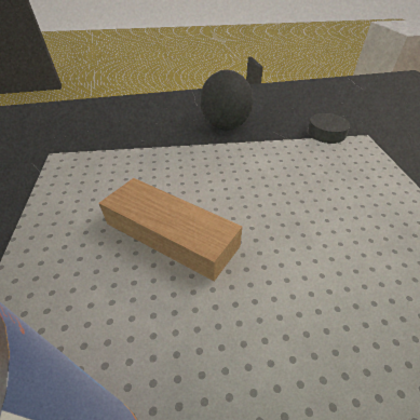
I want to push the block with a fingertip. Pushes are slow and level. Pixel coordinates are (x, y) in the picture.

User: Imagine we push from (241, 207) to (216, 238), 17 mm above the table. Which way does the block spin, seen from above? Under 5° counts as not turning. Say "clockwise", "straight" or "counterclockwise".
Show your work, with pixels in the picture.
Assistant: In the picture, it goes mostly down.
The center of mass is at (170, 225). Projected to the push's height, it's at (169, 220).
The push's line passes right of the center of mass.
Pushing down, right of the center of mass, turns it clockwise.
Answer: clockwise
